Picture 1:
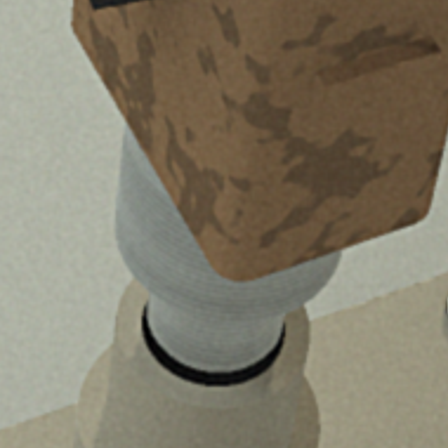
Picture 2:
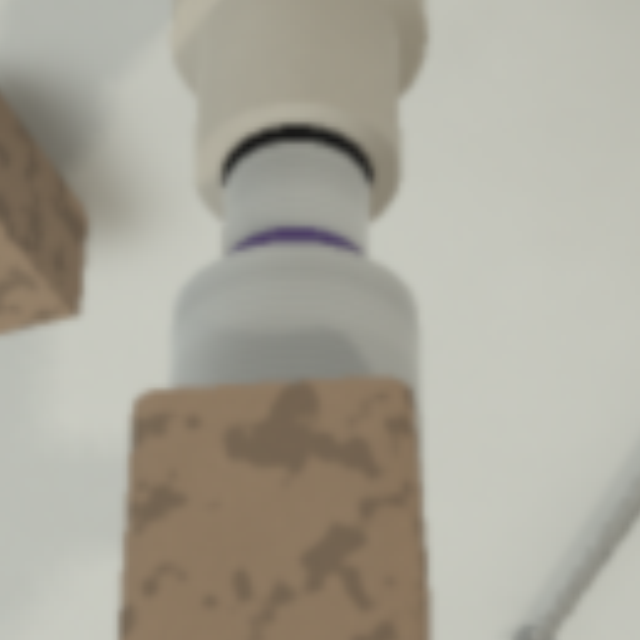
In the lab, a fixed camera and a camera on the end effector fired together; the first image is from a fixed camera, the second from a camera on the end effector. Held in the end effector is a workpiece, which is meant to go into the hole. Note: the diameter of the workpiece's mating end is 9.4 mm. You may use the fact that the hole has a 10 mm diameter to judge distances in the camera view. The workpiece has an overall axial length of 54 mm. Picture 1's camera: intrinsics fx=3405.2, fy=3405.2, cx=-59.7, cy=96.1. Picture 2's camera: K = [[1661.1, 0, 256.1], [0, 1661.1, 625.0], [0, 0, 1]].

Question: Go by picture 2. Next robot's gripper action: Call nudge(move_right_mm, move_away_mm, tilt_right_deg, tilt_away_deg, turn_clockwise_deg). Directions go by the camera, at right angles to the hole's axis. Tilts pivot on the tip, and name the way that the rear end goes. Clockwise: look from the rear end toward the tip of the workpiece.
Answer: nudge(0.0, 0.0, 0, 0, 0)
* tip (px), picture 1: (214, 318)
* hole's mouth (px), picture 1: (213, 326)
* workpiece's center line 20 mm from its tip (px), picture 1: (242, 140)
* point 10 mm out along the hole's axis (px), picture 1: (226, 241)
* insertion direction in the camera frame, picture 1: [-0.03, 0.62, 0.78]
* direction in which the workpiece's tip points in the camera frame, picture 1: [-0.03, 0.62, 0.78]
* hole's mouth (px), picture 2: (297, 177)
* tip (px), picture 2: (296, 190)
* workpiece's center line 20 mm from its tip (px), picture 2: (293, 453)
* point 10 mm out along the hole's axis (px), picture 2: (295, 302)
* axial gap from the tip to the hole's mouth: 1.1 mm
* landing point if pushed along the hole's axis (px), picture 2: (297, 177)
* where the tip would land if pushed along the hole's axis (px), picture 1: (213, 326)
